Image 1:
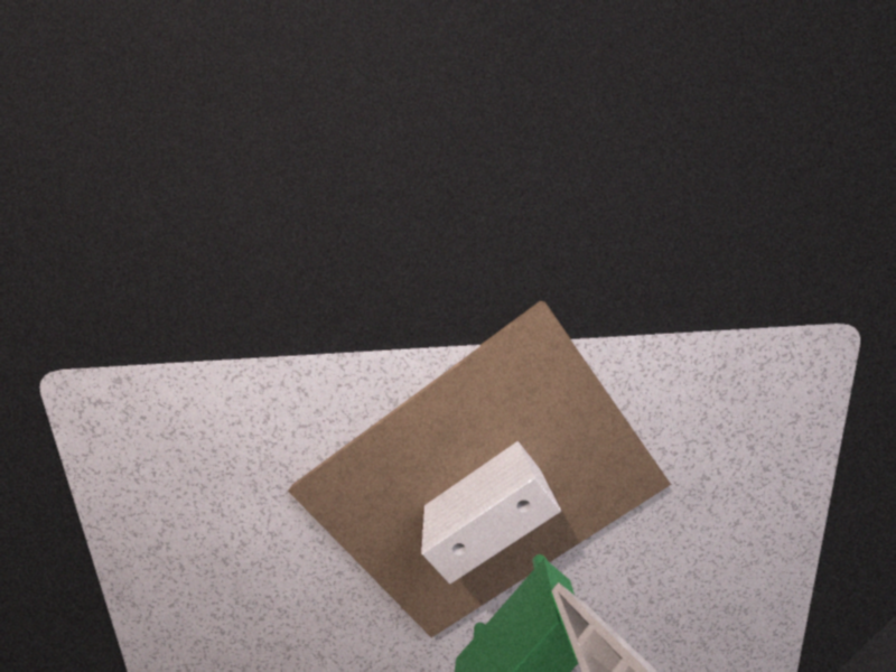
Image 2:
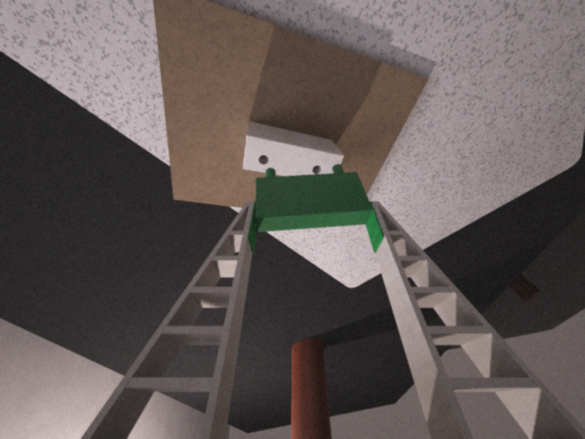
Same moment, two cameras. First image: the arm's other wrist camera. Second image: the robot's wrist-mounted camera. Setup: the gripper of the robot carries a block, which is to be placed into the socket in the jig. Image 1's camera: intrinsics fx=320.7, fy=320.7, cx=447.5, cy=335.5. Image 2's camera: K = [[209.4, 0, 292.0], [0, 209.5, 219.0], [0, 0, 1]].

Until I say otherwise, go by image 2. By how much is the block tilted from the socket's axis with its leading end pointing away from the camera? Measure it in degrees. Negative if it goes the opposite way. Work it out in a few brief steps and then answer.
Leading end at [304, 169]
30 mm back along its center line: [311, 207]
If it were straight, that would be at [314, 196]
The difference has a component of 10.4 px away from the camera
At about 1.62 px/mm, that's 10.4 / 1.62 = 6.4 mm
Its tail end leans asin(6.4 / 30) = 12° that way, so its leading end points toward the camera
Answer: -12

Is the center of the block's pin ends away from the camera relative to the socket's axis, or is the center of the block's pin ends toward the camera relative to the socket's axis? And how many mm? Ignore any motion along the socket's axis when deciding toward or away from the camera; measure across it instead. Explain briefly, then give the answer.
Image 2: leading end at [304, 169], socket at [291, 165]
Image 1: leading end at [509, 594], socket at [490, 527]
Let g be the gap along the axis, d the offset away from image 2's camera, and s the offset to the right in image 2
s ≈ 7.0 mm
In image 2 it looks 4.5 mm out along the axis: 0.43 g + 0.9 d - 0.05 s = 4.5
In image 1 it looks 24.9 mm out along the axis: 0.67 g - 0.39 d + 0.63 s = 24.9
Solving: g = 26.4 mm, d = -7.2 mm
Answer: Toward, 7.2 mm

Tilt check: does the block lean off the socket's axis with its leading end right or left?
Right

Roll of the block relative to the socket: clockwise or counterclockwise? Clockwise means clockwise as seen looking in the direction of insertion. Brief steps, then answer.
Across its leading end, its midline runs from [265, 171] to [341, 167]
Matched to the socket, that would run from [266, 162] to [338, 175]
So it's rolled about 16° counterclockwise
Answer: Counterclockwise

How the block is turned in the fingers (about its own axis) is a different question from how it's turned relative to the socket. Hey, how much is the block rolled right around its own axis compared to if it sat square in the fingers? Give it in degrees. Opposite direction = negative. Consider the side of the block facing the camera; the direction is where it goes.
0

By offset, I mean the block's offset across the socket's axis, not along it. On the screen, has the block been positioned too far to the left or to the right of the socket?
It has been positioned too far to the right.

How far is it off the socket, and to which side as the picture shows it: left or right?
7.0 mm to the right
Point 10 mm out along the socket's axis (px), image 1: [494, 544]
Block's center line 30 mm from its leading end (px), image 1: [514, 668]
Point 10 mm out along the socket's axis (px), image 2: [292, 171]
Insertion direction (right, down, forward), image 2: [-0.13, -0.62, 0.77]
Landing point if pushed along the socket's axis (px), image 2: [297, 152]
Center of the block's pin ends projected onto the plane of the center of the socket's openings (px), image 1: [498, 543]
